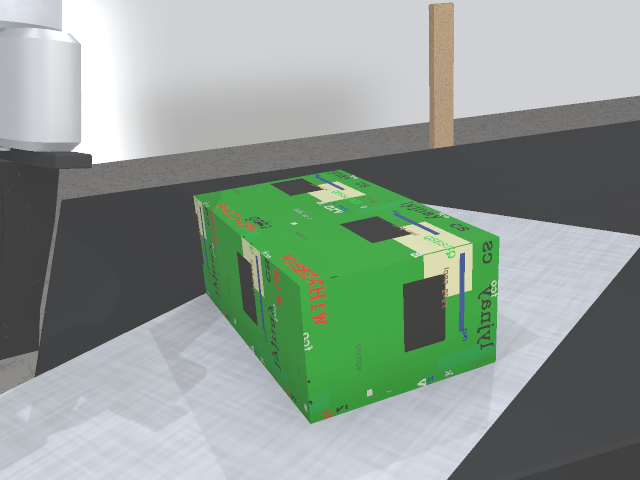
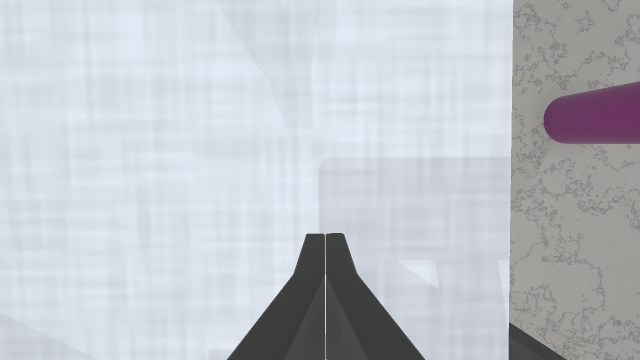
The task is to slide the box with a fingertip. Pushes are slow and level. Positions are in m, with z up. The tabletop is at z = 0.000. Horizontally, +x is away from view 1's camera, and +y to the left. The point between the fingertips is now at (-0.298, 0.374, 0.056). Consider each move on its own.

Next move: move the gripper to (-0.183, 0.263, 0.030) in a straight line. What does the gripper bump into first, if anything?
The box

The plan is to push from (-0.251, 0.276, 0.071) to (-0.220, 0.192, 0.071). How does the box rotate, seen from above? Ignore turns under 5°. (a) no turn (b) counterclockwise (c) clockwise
b

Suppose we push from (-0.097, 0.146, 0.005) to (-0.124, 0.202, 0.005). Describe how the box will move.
It slides, and turns counterclockwise by about 15° (seen from above).

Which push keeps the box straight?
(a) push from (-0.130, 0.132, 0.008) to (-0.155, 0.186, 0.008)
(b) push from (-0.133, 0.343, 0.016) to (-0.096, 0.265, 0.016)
(a)

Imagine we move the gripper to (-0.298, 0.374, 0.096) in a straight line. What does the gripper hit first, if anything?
Nothing

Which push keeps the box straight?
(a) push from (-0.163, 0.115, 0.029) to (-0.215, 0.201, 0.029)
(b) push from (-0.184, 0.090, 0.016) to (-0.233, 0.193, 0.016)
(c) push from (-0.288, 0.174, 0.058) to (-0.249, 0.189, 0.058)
(c)

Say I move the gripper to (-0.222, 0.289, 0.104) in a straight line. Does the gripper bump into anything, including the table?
No.
